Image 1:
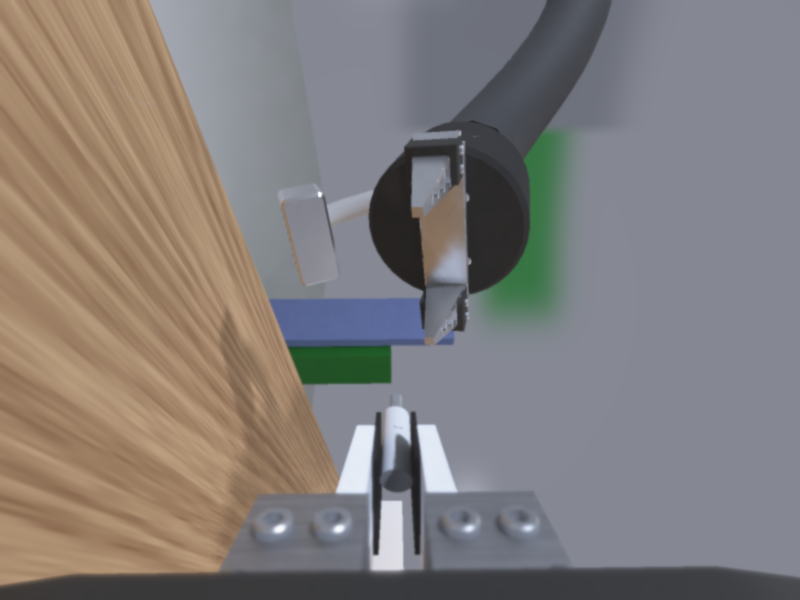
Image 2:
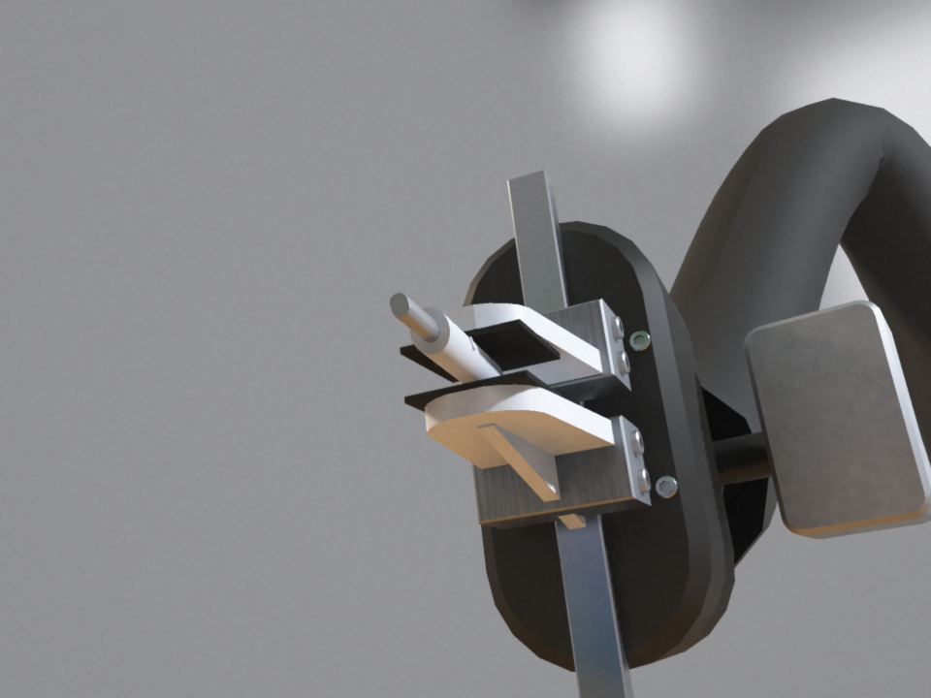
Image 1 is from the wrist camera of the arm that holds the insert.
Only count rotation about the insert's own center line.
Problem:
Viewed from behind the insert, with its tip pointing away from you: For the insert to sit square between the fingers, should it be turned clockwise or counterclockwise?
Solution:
counterclockwise
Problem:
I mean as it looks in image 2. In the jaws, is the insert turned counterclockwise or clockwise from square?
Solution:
counterclockwise
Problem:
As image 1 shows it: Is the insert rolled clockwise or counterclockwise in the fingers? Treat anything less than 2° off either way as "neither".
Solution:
clockwise
